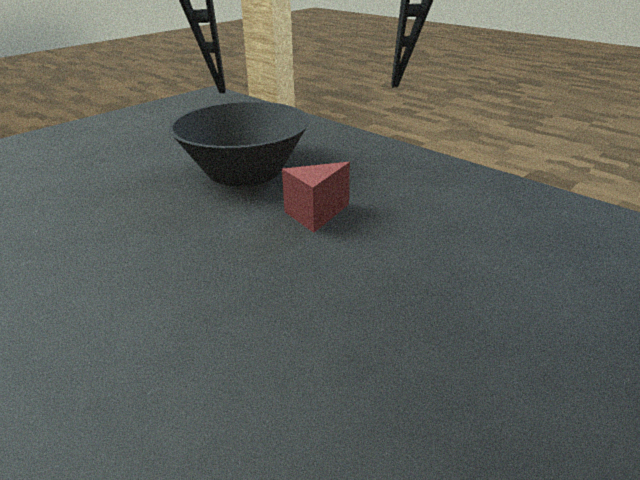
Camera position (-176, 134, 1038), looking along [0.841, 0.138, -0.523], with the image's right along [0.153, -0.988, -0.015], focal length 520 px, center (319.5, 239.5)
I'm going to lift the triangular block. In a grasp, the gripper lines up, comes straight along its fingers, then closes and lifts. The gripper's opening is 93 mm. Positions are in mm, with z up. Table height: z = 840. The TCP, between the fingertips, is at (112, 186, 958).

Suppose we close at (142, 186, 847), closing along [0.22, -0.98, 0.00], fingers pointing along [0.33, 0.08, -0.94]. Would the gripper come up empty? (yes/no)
yes
